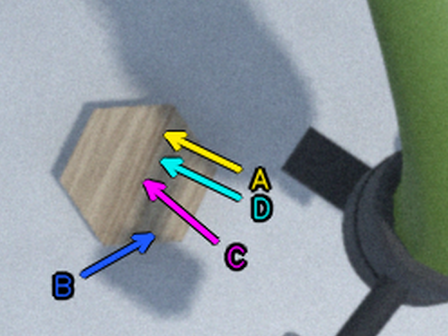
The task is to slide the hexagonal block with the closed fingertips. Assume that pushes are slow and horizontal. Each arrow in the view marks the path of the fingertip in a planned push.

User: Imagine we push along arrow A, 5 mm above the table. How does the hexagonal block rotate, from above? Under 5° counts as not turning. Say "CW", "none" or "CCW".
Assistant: CCW
